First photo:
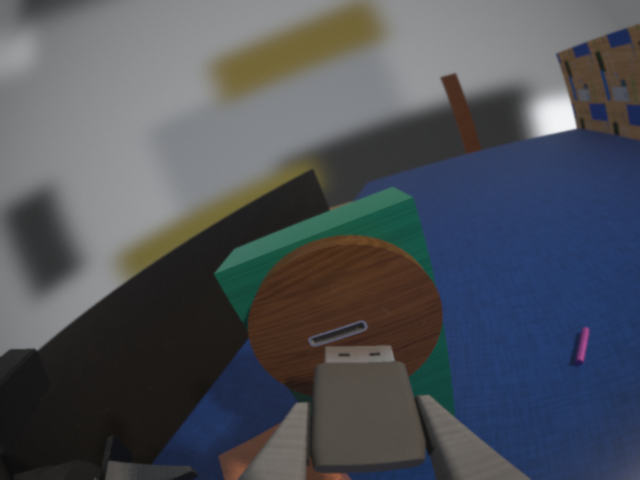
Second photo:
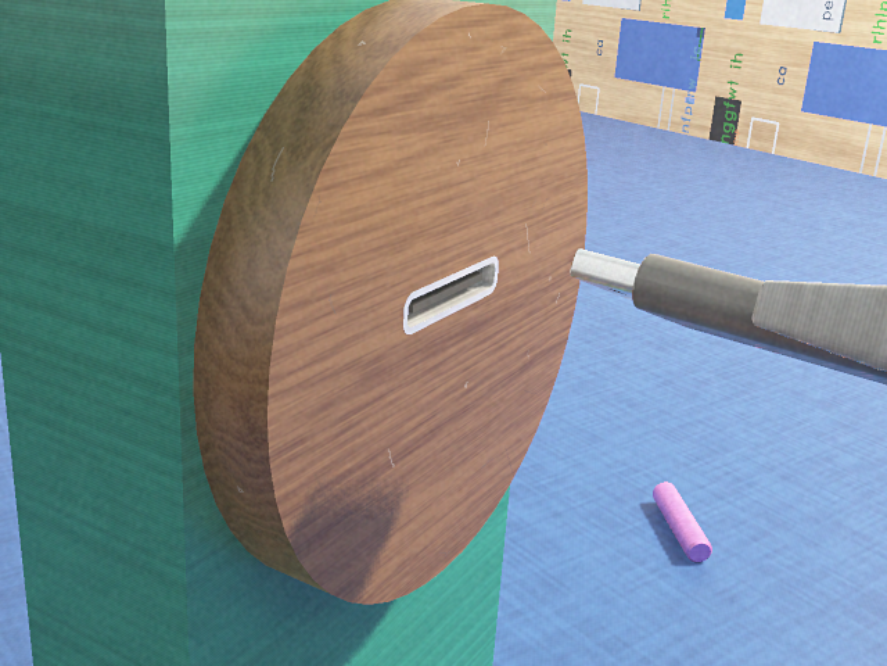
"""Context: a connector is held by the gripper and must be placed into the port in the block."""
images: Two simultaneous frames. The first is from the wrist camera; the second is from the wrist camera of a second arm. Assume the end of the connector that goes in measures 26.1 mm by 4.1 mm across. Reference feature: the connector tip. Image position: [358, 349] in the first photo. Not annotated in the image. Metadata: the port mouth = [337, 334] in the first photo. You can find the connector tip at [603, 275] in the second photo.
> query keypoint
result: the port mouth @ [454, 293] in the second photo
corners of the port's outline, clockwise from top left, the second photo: [408, 301], [495, 261], [493, 286], [406, 329]

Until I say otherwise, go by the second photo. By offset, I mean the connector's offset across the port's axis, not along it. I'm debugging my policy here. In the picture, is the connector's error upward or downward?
Upward
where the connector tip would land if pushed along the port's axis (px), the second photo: [485, 248]

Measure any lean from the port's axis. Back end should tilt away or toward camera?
away

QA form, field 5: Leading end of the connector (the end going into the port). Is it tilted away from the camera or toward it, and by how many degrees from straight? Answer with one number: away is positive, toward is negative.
2°
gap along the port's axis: 20.5 mm
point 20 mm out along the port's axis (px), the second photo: [572, 322]
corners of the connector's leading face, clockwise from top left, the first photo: [324, 345], [391, 344], [390, 352], [324, 353]

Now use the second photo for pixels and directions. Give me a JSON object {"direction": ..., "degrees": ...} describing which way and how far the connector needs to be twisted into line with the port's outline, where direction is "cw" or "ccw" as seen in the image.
{"direction": "ccw", "degrees": 22}

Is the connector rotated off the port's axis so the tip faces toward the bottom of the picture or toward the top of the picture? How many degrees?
up, 2 deg

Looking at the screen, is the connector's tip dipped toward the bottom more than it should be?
No
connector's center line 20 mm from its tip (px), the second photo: [732, 310]
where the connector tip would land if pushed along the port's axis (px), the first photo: [352, 319]

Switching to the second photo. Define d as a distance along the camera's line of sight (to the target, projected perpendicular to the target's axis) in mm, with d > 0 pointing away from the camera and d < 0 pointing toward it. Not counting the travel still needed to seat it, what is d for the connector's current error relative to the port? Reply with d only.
6.9

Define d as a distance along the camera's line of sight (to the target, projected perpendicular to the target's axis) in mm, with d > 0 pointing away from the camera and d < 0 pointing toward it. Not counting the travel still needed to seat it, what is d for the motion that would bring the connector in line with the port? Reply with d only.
-6.9
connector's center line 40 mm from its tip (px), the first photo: [368, 441]
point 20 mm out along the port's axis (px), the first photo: [340, 363]

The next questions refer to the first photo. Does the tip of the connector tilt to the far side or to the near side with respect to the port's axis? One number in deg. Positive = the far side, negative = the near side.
-2

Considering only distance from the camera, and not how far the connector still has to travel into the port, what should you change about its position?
Move it farther from the camera
